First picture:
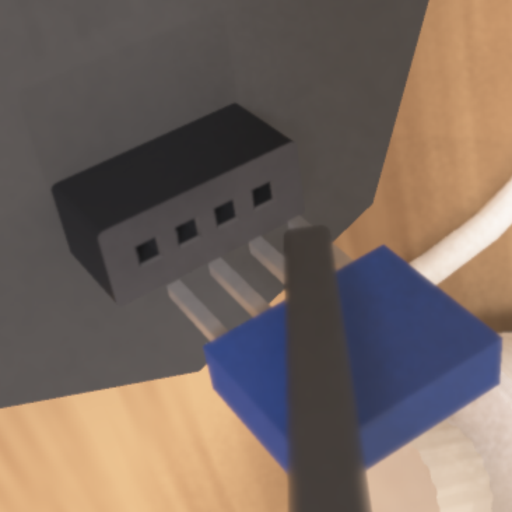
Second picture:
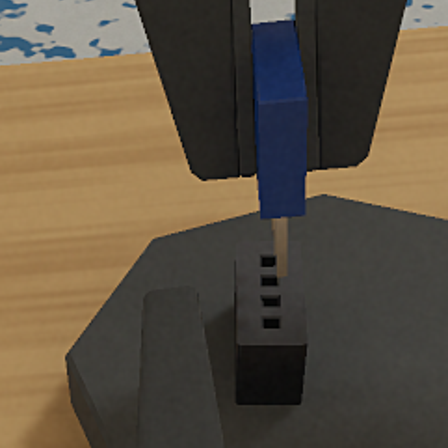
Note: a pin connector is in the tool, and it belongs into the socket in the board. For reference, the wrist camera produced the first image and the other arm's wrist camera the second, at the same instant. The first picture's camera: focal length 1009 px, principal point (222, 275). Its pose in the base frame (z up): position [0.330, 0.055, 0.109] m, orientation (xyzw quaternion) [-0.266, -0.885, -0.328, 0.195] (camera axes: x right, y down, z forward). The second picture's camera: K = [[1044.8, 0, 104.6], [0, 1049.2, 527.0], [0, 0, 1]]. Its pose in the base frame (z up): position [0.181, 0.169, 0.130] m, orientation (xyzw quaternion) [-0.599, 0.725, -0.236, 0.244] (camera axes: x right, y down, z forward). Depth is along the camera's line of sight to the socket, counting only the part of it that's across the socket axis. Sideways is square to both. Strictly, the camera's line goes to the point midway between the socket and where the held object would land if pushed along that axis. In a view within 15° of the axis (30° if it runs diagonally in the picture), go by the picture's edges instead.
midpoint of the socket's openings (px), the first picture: (207, 223)
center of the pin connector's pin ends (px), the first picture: (235, 255)
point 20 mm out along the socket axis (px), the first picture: (311, 312)
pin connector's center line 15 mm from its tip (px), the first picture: (319, 334)
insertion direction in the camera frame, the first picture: [-0.52, -0.48, 0.71]
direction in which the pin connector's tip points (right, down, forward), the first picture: [-0.53, -0.52, 0.67]
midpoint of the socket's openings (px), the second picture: (270, 290)
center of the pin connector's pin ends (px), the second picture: (278, 242)
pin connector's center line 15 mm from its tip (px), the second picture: (277, 152)
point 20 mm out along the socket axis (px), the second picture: (277, 176)
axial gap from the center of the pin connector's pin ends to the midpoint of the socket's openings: 8.0 mm
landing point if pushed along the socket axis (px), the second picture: (275, 285)
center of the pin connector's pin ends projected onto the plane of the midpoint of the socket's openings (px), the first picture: (197, 221)
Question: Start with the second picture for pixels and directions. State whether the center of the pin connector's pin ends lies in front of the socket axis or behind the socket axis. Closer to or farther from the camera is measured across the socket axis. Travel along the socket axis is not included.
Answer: behind
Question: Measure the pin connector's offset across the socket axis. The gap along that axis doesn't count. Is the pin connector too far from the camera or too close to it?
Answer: Too far from the camera, by 1.3 mm.
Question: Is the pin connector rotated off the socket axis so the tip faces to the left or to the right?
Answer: right
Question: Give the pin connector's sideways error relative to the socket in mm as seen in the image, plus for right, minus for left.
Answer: +0.8 mm
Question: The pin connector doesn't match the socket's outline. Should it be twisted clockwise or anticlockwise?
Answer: clockwise
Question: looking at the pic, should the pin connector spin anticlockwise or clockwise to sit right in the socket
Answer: clockwise
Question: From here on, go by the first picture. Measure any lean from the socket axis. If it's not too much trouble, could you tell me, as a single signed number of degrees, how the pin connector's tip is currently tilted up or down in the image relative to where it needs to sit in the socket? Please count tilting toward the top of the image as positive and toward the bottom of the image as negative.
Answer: +2°
